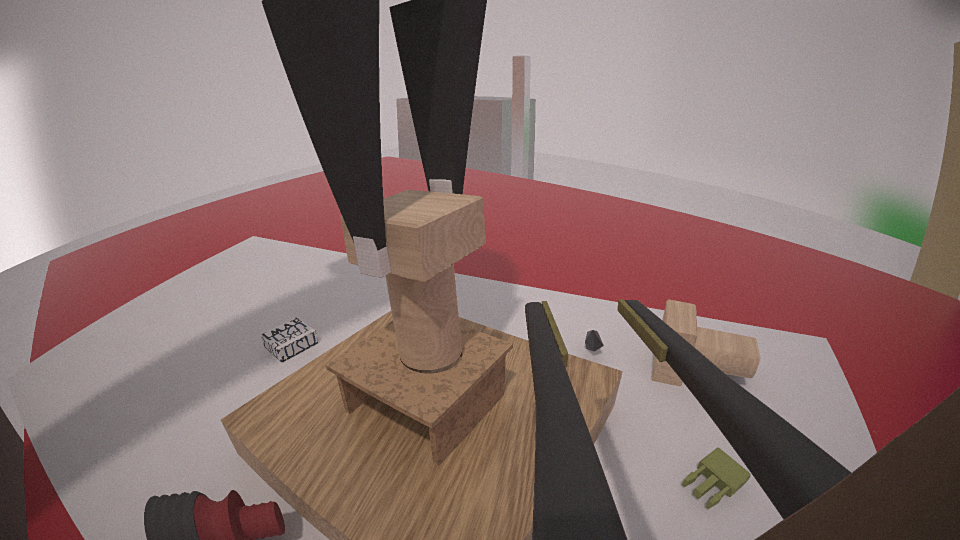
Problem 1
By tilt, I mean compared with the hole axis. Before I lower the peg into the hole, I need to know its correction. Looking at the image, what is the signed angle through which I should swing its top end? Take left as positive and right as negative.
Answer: -3.0°
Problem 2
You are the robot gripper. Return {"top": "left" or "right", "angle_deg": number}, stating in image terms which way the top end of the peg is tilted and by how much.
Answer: {"top": "left", "angle_deg": 3.0}
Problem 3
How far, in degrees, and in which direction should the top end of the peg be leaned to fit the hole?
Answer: 3.0° to the right
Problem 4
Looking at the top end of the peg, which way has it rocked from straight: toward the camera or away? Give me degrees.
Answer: Away from the camera, 1.9°
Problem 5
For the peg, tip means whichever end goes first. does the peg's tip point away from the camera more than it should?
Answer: no
